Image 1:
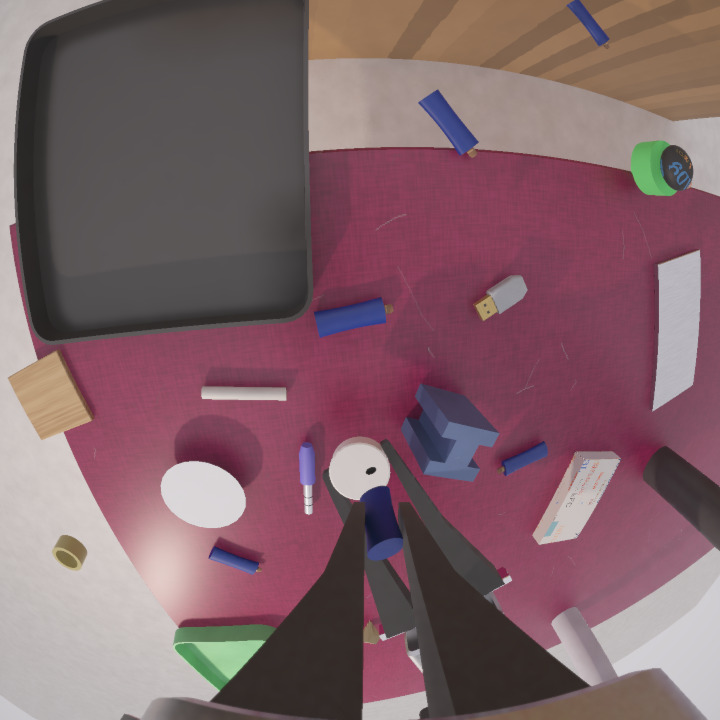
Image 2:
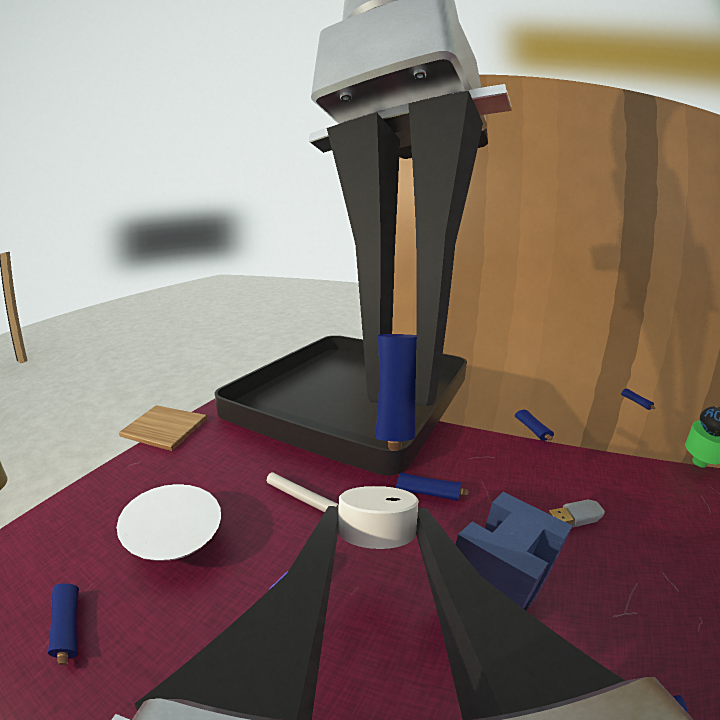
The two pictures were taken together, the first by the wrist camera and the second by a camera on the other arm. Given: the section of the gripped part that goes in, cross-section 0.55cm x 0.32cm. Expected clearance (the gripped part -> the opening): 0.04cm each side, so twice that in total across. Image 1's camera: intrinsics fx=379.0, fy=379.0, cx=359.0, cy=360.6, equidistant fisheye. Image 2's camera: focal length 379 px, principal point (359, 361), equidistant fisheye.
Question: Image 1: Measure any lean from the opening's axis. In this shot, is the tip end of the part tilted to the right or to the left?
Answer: It's tilted to the left.
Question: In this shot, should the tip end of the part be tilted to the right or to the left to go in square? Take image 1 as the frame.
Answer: It should be tilted to the right.
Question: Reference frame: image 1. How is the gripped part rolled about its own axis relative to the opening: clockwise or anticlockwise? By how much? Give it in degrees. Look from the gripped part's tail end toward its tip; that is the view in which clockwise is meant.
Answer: 2.7° anticlockwise
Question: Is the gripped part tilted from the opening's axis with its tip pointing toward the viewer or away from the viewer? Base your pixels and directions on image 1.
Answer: Toward
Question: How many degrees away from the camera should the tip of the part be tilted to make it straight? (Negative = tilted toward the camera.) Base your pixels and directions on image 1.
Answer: 11.9°
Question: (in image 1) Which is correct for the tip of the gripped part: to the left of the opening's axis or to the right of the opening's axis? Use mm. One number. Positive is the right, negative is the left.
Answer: 0.7
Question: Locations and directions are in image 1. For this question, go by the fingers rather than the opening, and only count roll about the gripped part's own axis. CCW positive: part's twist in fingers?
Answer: +31.3°
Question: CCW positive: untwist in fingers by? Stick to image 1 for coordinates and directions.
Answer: -31.3°
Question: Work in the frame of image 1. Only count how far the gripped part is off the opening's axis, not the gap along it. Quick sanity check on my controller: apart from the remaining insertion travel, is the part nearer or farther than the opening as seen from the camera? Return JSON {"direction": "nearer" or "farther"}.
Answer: {"direction": "farther"}
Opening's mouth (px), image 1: (371, 470)
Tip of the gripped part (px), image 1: (373, 489)
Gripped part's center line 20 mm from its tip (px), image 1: (378, 513)
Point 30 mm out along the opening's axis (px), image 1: (371, 489)
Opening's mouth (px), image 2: (393, 499)
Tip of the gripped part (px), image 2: (394, 449)
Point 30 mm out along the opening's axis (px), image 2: (396, 428)
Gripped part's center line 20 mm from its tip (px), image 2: (397, 401)
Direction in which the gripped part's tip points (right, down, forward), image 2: [-0.02, 0.98, 0.20]
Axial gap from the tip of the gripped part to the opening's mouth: 21.9 mm
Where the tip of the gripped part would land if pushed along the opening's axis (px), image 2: (392, 501)
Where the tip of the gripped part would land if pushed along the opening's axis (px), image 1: (372, 475)
